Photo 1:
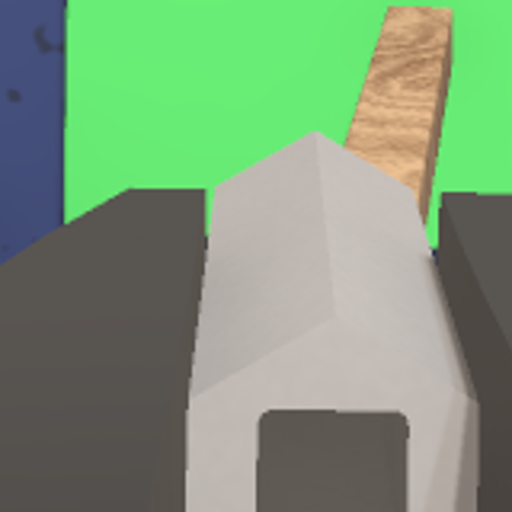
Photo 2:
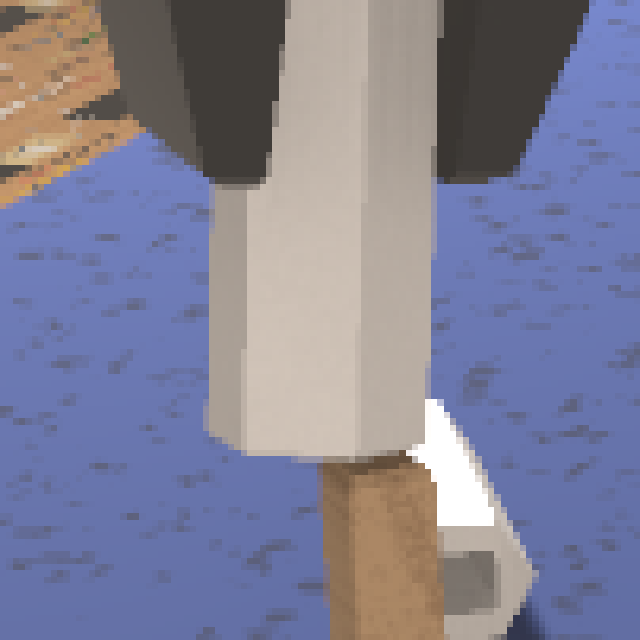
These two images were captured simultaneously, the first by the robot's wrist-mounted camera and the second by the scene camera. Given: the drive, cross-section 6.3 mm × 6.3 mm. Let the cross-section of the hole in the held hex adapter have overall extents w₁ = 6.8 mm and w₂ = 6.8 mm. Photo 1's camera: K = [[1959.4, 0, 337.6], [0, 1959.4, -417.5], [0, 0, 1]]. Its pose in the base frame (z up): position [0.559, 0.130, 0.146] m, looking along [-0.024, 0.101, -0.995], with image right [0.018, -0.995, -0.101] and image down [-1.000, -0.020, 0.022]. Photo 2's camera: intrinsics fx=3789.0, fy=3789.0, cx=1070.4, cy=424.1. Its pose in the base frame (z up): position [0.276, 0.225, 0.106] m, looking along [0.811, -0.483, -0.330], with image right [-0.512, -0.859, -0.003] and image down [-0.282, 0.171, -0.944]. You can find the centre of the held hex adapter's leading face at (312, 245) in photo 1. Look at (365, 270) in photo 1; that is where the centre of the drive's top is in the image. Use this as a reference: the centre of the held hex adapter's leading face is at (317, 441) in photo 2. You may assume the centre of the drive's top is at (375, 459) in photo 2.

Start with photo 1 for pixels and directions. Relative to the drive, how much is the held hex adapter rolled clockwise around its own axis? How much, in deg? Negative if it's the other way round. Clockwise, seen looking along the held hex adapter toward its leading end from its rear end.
0
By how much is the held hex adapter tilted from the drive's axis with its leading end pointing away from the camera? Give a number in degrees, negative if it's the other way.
8
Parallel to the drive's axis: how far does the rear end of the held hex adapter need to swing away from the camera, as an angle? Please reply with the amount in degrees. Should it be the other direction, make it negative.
8
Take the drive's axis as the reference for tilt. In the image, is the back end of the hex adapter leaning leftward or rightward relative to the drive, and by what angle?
Rightward, 6°
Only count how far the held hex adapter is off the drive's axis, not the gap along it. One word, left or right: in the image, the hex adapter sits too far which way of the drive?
left
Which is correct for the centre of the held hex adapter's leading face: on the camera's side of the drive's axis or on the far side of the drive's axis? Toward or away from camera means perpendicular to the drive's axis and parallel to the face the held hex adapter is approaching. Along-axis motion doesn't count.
Camera's side
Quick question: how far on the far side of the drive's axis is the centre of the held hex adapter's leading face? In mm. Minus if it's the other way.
-1.1
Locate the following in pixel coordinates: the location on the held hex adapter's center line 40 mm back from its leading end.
(330, 472)
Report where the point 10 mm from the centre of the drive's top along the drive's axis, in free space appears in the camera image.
(350, 331)
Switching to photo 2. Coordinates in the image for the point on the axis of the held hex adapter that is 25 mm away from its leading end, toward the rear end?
(325, 75)
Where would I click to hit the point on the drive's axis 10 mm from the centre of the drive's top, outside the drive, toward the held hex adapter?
(366, 320)
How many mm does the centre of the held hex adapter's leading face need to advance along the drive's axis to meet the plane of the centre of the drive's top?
1.3 mm
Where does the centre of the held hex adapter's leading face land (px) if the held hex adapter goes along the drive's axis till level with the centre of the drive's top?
(318, 459)
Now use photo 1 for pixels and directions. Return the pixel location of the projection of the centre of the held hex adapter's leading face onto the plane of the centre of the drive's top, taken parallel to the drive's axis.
(314, 238)
